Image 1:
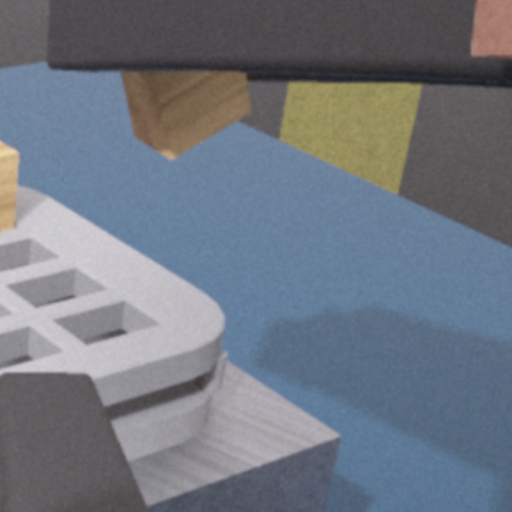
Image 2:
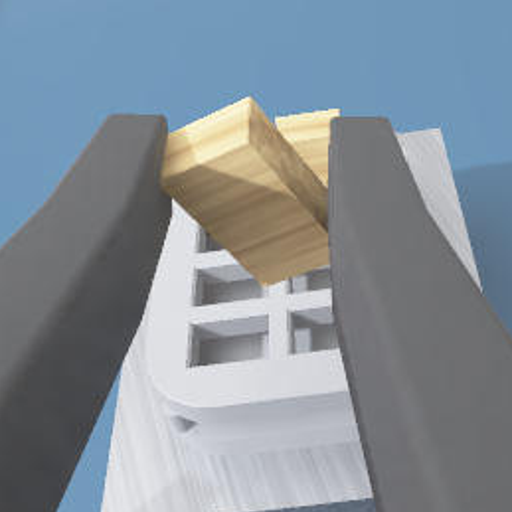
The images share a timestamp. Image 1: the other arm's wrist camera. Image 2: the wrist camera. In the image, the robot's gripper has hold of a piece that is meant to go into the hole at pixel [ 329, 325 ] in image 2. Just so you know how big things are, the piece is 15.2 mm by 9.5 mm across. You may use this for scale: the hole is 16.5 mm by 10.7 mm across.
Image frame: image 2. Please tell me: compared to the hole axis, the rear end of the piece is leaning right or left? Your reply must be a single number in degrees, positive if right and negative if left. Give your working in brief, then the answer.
Leading end at [306, 249]
20 mm back along its center line: [237, 175]
If it were straight, that would be at [284, 159]
The difference has a component of 50.1 px left
At about 6.85 px/mm, that's 50.1 / 6.85 = 7.3 mm
Its rear end leans asin(7.3 / 20) = 21° that way, so its leading end points right
Answer: -21

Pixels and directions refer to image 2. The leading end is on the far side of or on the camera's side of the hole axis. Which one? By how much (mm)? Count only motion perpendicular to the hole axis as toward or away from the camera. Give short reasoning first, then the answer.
Image 2: leading end at [306, 249], hole at [329, 325]
Image 1: leading end at [192, 126], hole at [107, 319]
Let g be the gap along the axis, d the offset away from image 2's camera, and s the offset to the right in image 2
s ≈ -1.1 mm
In image 2 it looks 12.4 mm out along the axis: 0.6 g + 0.8 d = 12.4
In image 1 it looks 30.7 mm out along the axis: 0.89 g + 0.32 d + 0.34 s = 30.7
Solving: g = 40.2 mm, d = -14.6 mm
Answer: Camera's side, 14.6 mm
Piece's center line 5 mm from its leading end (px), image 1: [187, 98]
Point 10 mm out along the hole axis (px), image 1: [112, 268]
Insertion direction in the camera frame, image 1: [-0.04, 0.85, 0.52]
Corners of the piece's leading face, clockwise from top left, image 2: [266, 242], [346, 211], [349, 257], [265, 288]
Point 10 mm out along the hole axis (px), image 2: [322, 294]
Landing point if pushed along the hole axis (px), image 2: [338, 386]
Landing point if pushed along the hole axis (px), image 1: [161, 353]
